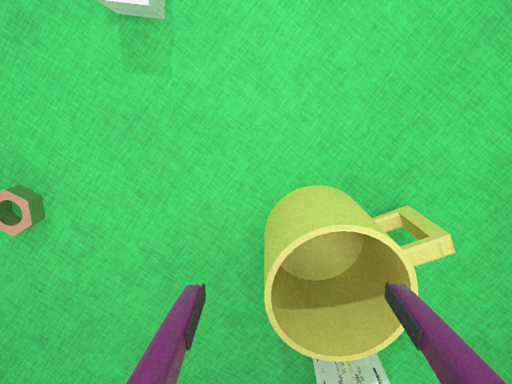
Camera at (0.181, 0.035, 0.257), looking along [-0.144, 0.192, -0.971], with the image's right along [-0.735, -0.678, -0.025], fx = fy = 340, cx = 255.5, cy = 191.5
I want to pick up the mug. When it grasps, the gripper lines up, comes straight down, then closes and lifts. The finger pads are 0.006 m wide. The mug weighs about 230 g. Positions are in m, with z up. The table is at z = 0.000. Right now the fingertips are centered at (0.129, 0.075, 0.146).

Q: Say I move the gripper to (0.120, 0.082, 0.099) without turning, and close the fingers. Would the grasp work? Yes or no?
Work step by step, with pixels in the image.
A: Open fingertips: (224, 263) and (354, 262)
Their height above the table: 0.099 m
Way in: clear.
Between the pads: nothing. They close 0.008 m short of it.
Answer: No

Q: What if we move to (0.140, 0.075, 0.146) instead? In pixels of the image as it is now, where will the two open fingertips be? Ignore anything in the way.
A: (182, 273) and (364, 272)

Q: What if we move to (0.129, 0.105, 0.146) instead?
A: (153, 344) and (324, 344)

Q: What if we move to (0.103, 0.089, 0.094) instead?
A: (242, 288) and (365, 287)

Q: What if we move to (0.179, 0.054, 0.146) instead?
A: (134, 157) and (330, 153)
